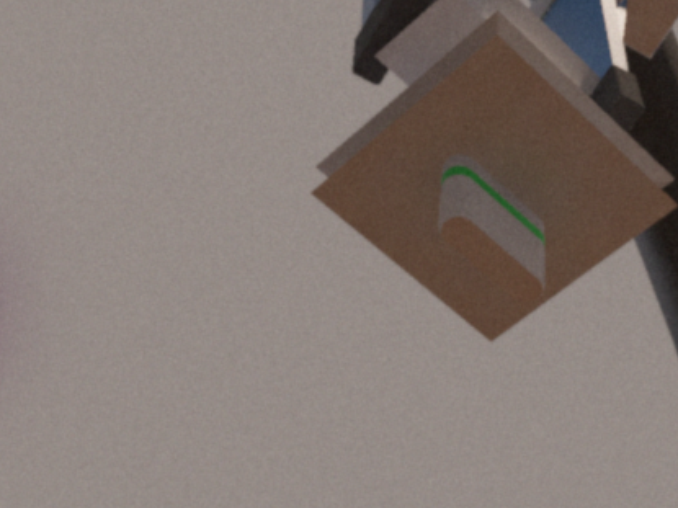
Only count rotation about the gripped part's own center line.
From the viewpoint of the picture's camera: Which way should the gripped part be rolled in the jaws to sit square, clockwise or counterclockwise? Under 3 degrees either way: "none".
Counterclockwise

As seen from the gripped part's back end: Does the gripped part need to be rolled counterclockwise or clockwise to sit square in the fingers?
Clockwise

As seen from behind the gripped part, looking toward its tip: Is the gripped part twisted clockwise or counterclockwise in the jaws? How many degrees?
Counterclockwise, 15 degrees
